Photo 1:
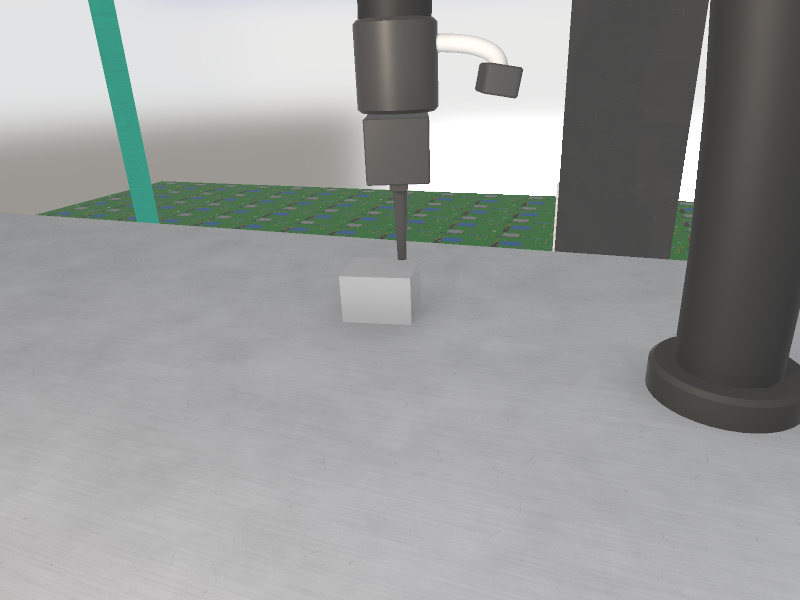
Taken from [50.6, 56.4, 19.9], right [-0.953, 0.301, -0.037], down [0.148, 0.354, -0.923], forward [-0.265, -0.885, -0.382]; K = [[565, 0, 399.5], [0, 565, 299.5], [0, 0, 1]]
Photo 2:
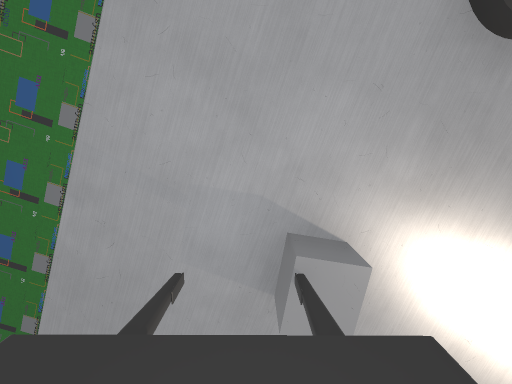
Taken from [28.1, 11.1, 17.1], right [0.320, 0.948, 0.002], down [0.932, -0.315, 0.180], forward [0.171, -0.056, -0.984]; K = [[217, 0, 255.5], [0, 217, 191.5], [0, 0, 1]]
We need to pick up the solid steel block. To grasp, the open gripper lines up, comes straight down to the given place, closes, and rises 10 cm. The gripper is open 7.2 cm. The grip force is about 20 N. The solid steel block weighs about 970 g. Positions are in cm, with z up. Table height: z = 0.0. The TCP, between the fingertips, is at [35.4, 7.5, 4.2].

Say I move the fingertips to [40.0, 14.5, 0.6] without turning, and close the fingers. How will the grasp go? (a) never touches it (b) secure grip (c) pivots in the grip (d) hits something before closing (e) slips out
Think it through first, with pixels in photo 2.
Open fingertips: [297, 276] and [383, 276]
Their height above the table: 0.6 cm
Way in: a finger hits the solid steel block at [306, 310].
Answer: d

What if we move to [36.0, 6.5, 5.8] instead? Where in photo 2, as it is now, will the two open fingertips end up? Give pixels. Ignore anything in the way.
[164, 306] and [286, 307]

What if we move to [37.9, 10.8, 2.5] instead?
[246, 281] and [343, 281]

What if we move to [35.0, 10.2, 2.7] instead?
[223, 249] and [324, 249]

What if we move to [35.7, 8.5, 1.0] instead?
[209, 254] and [300, 254]

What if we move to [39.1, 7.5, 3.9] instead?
[205, 322] and [309, 322]

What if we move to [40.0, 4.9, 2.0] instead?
[184, 321] and [275, 322]

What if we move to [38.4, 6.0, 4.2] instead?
[179, 322] and [285, 322]

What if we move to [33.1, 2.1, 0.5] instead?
[127, 246] and [215, 247]
